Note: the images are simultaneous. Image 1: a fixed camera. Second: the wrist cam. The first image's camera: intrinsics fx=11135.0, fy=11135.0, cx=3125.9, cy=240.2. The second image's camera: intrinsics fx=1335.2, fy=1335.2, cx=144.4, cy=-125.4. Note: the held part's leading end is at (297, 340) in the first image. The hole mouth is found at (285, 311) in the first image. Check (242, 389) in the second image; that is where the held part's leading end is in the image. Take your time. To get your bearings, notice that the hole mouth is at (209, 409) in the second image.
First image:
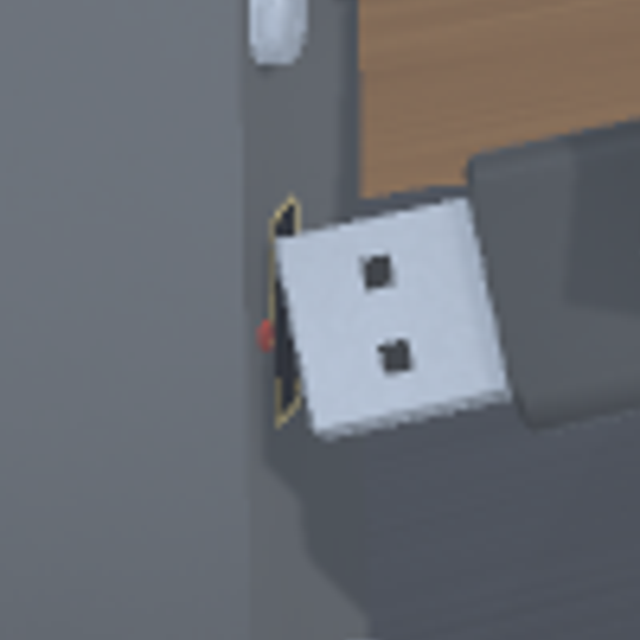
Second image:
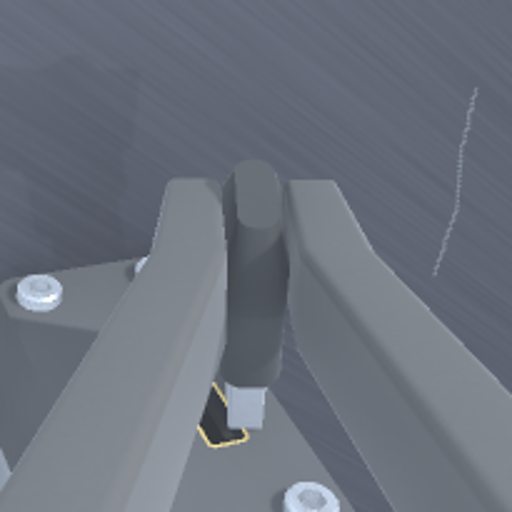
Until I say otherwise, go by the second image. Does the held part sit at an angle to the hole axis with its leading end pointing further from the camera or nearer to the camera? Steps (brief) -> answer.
If it were straight, the held part would be seen about 52° from end-on
It's seen about 35° from end-on
Its back end leans 52 - 35 = 17° nearer to the camera, so its leading end points further from the camera
So: further

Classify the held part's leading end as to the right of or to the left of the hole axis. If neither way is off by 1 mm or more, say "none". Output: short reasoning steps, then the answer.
Leading end at (242, 389), hole at (209, 409)
Gap along the axis ≈ 1.9 mm
Pushed straight in, it lands at (241, 400)
Its miss has a component of 30.7 px to the right
Scale that way ≈ 7.51 px/mm
Offset = 30.7 / 7.51 = 4.1 mm
So: right

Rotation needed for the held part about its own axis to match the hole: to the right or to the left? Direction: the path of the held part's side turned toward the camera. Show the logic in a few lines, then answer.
Across its leading end, its midline runs from (226, 388) to (259, 389)
Matched to the hole, that would run from (227, 394) to (257, 383)
So it's rolled about 22° to the left
So: right

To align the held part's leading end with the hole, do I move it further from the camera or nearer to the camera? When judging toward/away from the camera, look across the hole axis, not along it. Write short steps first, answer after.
The second image: leading end at (242, 389), hole at (209, 409)
The first image: leading end at (297, 340), hole at (285, 311)
Let g be the gap along the axis, d the offset away from the second image's camera, and s the offset to the right in the second image
s ≈ 4.1 mm
In the second image it looks 3.2 mm out along the axis: 0.77 g + 0.63 d - 0.01 s = 3.2
In the first image it looks 1.7 mm across the axis (down is positive): 0.97 d - 0.26 s = 1.7
Solving: g = 1.9 mm, d = 2.9 mm
So: nearer

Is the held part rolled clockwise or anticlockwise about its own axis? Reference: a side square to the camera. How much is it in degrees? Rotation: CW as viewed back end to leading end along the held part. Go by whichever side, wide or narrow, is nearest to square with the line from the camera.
anticlockwise, 6°

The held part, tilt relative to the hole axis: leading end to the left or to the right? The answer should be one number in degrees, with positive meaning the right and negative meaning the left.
+3
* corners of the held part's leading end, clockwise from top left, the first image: (271, 239), (281, 248), (322, 440), (312, 432)
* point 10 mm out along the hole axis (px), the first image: (450, 319)
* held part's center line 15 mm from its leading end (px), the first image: (545, 285)
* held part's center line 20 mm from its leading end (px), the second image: (249, 292)
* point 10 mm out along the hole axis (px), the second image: (217, 346)
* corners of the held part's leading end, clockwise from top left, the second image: (224, 350), (256, 351), (262, 429), (227, 429)
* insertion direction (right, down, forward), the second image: [-0.09, 0.95, 0.31]
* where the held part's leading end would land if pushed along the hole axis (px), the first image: (265, 338)

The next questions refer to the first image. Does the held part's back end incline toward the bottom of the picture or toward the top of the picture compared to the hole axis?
up
